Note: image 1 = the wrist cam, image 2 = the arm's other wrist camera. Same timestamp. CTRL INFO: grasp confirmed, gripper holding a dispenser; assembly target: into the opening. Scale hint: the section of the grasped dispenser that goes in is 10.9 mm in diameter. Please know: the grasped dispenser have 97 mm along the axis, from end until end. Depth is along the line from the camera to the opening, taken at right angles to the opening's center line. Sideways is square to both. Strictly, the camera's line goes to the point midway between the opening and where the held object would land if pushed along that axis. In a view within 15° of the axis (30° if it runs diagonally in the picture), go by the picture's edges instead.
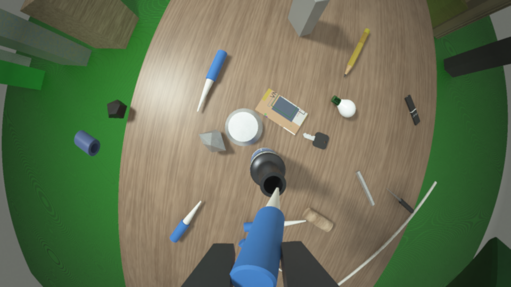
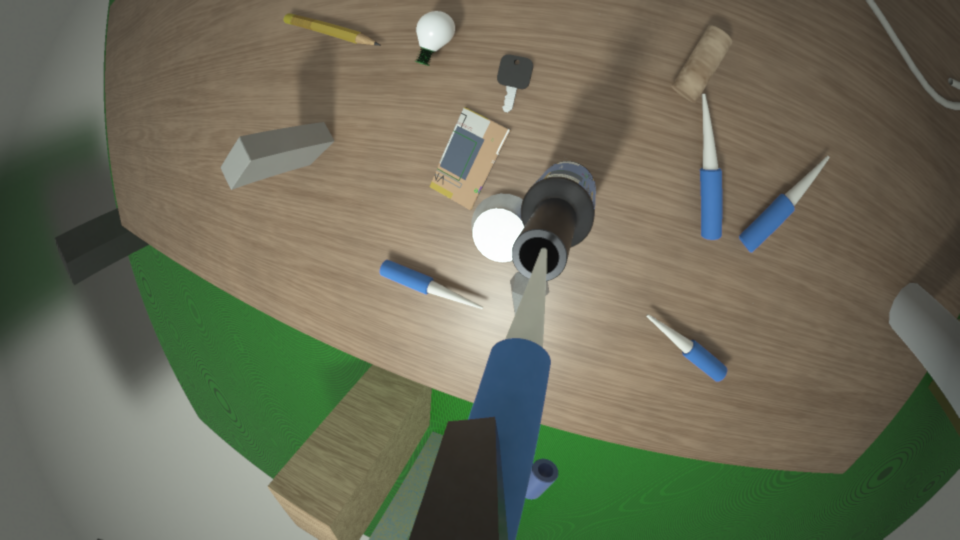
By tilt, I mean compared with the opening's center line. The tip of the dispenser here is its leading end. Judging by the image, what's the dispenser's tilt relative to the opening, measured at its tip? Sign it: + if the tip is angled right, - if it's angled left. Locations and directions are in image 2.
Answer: -6°
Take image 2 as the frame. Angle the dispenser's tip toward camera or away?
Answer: away
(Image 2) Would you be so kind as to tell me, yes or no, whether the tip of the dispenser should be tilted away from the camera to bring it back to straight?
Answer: Yes
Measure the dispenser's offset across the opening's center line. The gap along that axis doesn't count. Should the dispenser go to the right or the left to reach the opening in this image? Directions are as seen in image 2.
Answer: The left
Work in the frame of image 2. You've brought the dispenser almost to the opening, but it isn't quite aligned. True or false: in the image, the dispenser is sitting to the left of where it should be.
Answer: False
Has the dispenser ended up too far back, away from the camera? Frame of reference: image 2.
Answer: No
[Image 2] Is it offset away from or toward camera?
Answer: Toward
